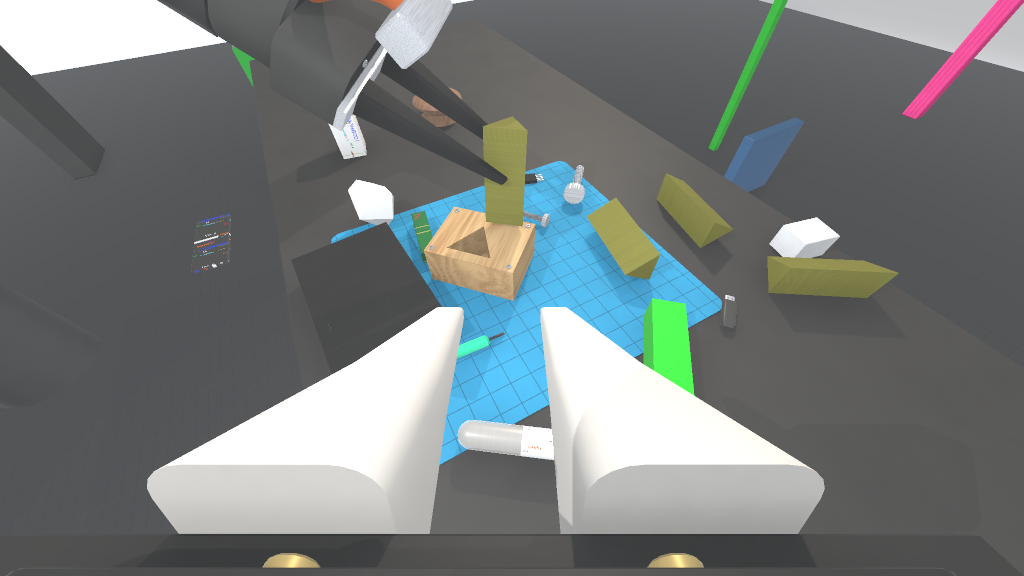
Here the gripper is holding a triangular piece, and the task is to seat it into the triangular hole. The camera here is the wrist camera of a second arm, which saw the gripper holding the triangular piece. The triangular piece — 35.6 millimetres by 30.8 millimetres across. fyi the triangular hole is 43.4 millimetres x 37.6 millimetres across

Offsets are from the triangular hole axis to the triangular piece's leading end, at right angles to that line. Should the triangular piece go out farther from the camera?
No

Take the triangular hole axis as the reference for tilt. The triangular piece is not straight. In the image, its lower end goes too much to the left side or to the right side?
left

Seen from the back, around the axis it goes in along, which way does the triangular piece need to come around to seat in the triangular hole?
Clockwise

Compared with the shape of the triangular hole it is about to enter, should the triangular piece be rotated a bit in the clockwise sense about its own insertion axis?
Yes

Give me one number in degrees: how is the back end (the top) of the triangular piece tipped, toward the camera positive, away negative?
-9°

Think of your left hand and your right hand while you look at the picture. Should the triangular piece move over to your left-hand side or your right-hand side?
It should move over to the left-hand side.
